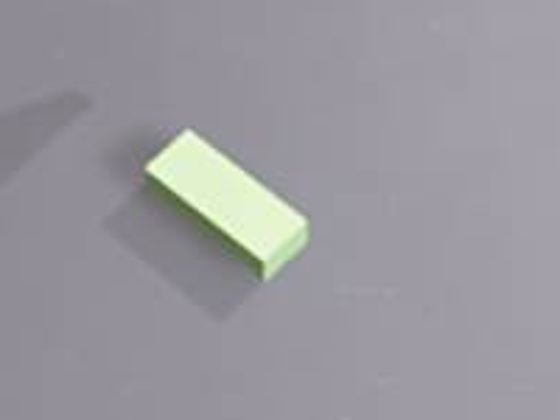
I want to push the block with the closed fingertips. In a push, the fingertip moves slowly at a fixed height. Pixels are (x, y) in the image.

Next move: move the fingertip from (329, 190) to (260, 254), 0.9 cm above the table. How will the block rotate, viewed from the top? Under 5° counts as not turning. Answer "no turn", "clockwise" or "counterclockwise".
clockwise
